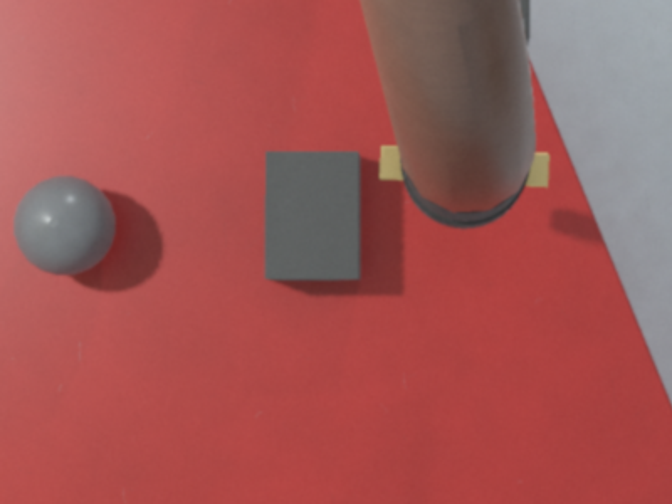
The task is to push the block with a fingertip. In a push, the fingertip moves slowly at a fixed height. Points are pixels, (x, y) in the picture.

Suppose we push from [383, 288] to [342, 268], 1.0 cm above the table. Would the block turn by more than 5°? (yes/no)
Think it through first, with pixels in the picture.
In the picture, it goes mostly left.
The center of mass is at [313, 216].
The push's line passes below the center of mass.
Pushing left, below the center of mass, turns it clockwise.
Answer: yes
